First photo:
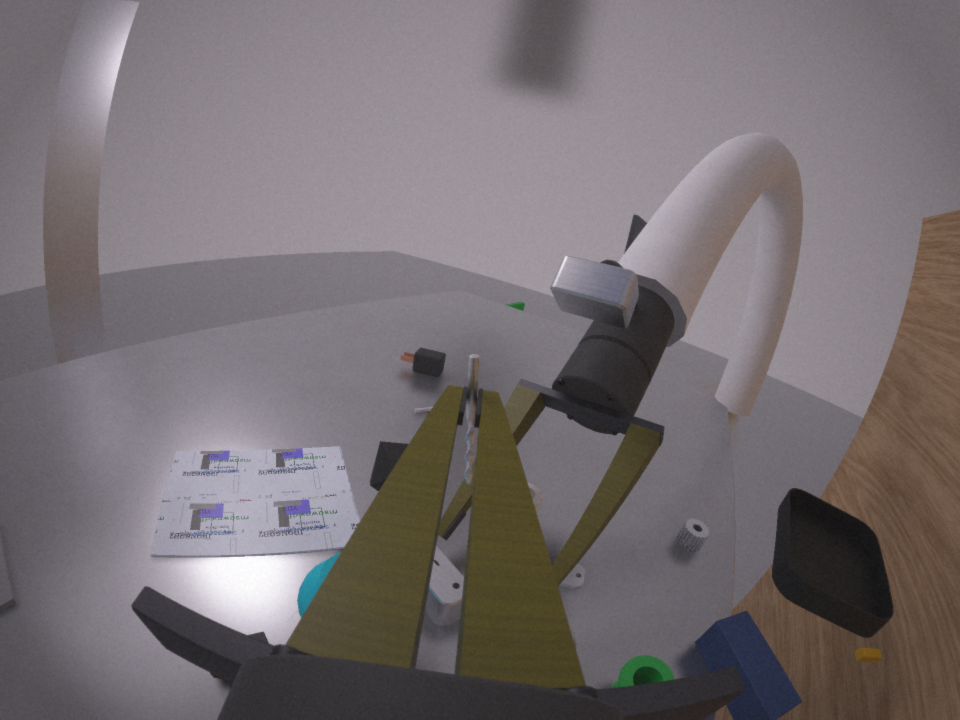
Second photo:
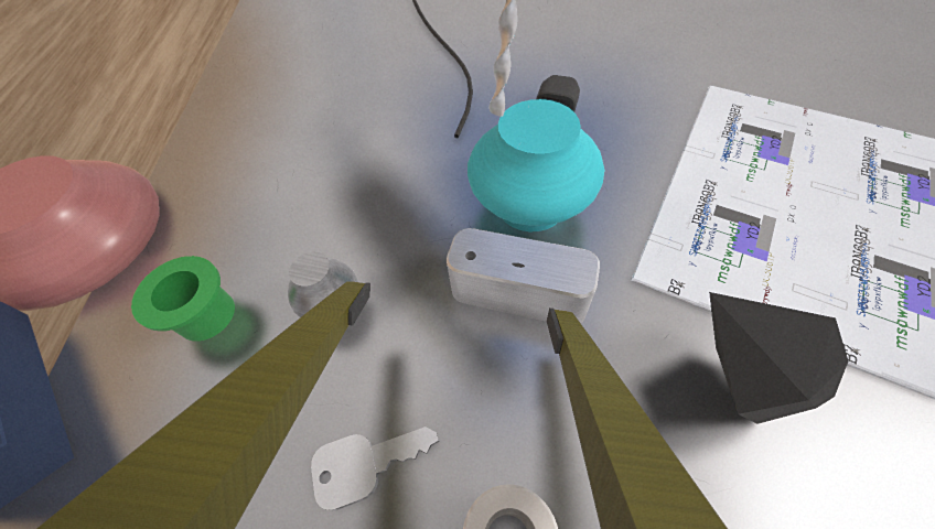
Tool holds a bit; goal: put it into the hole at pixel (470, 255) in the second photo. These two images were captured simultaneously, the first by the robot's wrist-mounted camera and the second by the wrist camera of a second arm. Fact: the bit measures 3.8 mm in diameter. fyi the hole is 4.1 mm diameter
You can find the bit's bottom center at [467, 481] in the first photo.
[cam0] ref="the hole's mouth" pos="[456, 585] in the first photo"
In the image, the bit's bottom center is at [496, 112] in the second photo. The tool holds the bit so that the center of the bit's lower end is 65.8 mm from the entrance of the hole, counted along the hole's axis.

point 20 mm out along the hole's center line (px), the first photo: [462, 563]
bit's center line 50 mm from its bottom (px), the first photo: [473, 374]
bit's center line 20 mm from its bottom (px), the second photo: [507, 24]
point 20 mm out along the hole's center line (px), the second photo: [467, 221]
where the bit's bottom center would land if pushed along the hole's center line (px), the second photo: [496, 264]
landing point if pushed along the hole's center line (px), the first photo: [446, 571]
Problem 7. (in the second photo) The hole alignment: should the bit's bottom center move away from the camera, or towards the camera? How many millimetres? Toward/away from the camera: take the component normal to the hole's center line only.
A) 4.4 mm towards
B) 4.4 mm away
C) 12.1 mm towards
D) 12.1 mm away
B
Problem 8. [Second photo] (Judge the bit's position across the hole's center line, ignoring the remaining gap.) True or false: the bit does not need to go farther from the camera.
False
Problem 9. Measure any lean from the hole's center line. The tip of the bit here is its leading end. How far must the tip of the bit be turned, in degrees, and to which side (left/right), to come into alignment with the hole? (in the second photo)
7 degrees, right
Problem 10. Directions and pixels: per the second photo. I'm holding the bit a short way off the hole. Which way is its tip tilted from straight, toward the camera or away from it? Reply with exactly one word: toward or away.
toward
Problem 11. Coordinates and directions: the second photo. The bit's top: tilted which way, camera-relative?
Away from the camera.
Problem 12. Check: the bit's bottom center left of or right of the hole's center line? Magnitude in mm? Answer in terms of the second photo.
right, 9.3 mm
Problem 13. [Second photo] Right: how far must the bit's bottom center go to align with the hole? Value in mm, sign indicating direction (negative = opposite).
-9.3
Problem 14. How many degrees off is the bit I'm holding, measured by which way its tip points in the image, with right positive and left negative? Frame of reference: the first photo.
8°
